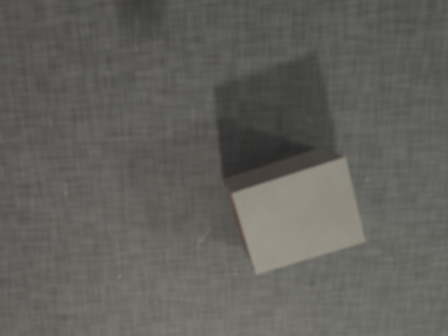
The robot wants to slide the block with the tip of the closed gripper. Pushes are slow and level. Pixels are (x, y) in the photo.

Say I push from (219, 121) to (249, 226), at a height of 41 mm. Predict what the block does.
It slides, and turns counterclockwise by about 45° (seen from above).
